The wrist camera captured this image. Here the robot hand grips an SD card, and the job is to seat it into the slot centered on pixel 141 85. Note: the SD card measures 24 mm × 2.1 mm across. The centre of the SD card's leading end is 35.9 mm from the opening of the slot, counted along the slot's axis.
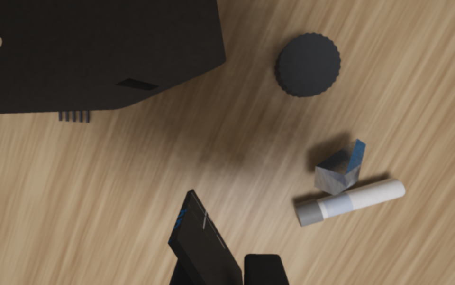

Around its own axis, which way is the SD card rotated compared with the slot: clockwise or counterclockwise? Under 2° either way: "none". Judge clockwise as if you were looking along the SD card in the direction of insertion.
none

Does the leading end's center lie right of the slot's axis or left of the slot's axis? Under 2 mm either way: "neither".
Left

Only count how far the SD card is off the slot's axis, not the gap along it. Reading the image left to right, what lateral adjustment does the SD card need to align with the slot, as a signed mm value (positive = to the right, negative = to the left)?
+4 mm

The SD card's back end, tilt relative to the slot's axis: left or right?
Right

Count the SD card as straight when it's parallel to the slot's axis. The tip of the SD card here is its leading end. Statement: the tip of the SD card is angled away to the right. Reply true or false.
false

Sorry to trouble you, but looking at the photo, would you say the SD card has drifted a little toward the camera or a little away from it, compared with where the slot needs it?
toward

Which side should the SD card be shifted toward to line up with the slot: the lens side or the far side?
the far side
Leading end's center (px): [182, 209]
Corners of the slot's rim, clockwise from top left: [114, 84], [128, 78], [160, 86], [149, 90]
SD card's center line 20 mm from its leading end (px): [221, 272]
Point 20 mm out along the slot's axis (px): [166, 142]
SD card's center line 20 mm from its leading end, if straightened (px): [214, 278]
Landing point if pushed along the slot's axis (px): [117, 69]
